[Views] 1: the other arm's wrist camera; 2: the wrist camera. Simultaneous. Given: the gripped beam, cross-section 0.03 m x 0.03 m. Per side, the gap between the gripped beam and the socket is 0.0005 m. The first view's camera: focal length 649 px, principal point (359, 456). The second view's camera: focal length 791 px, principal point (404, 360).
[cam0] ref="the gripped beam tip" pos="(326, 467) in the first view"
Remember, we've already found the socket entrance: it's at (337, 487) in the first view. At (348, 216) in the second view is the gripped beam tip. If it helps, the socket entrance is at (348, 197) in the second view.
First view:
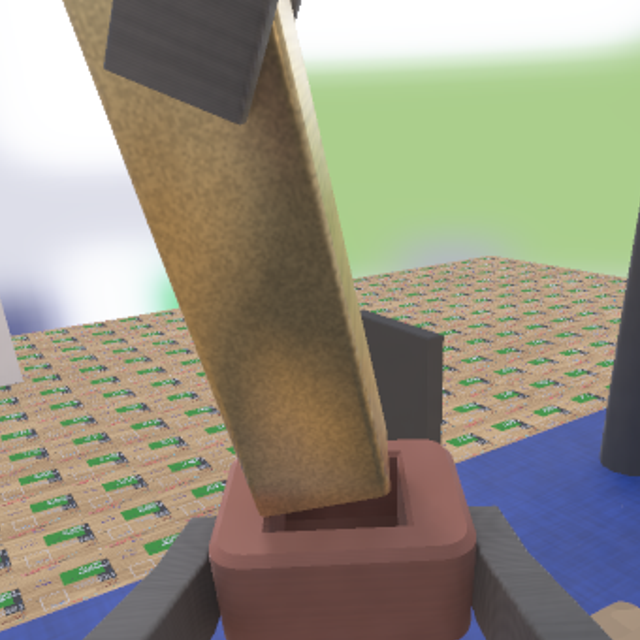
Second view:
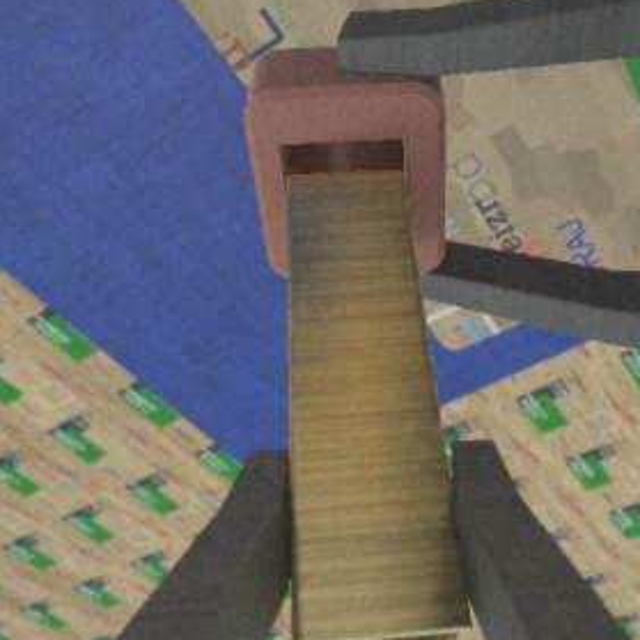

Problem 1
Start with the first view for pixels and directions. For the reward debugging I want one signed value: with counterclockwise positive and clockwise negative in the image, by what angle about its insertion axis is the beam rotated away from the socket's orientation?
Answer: -2°
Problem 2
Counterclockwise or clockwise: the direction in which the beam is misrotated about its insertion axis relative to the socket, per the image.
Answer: clockwise
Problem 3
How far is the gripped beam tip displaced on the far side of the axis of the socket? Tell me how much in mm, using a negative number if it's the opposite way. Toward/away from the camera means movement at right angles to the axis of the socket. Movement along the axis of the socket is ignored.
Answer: 0.4
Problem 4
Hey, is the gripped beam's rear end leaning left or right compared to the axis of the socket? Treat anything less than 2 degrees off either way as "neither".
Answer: left
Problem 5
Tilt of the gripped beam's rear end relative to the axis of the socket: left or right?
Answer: left
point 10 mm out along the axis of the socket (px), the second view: (348, 217)
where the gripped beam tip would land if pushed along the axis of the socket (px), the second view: (348, 205)
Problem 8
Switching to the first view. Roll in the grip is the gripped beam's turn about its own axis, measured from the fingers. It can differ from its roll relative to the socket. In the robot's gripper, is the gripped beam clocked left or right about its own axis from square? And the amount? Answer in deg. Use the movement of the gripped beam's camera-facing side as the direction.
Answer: 2 degrees left
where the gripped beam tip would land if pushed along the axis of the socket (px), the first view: (327, 487)
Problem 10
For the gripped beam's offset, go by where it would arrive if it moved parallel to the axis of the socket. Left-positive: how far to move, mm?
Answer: -2.5 mm
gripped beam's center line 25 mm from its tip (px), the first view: (298, 374)
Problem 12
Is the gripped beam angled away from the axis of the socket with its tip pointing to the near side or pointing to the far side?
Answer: far side
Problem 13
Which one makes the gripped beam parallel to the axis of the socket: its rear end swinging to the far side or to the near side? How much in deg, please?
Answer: 3 degrees to the far side
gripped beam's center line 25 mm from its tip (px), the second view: (353, 286)
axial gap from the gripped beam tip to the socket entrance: 5.6 mm
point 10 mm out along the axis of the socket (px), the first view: (335, 451)
